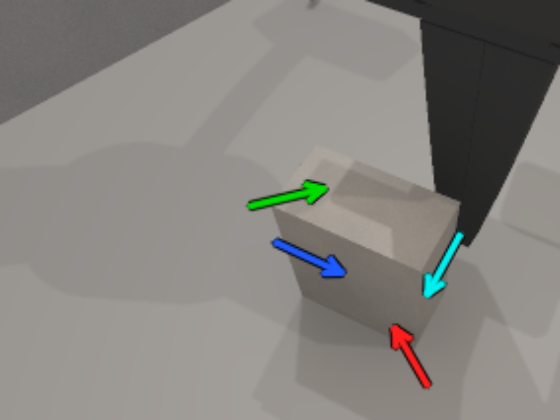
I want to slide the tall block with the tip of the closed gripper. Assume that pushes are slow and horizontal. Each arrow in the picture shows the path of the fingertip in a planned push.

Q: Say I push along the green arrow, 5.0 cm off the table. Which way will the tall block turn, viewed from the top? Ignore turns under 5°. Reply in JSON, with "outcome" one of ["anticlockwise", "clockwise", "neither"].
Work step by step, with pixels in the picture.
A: The push goes from (250, 205) to (323, 188).
In the picture, it goes mostly right.
The center of mass is at (369, 255). Projected to the push's height, it's at (367, 226).
The push's line passes above the center of mass.
Pushing right, above the center of mass, turns it clockwise.
Answer: {"outcome": "clockwise"}
